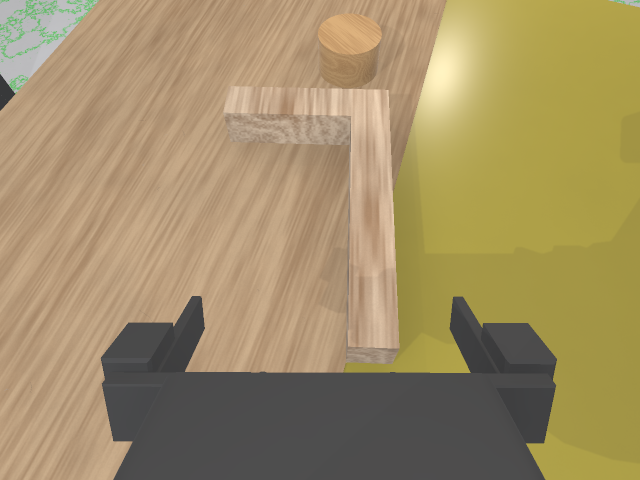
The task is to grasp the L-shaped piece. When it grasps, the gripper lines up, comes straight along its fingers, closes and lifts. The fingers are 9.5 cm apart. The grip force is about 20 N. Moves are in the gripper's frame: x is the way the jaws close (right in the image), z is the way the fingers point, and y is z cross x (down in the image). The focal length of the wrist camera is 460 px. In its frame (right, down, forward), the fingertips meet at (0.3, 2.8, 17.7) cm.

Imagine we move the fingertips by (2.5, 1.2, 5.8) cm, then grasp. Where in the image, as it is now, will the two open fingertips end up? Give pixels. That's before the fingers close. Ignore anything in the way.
(281, 277) and (468, 277)

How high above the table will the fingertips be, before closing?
2.3 cm

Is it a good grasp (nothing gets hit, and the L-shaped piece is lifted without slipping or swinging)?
Yes
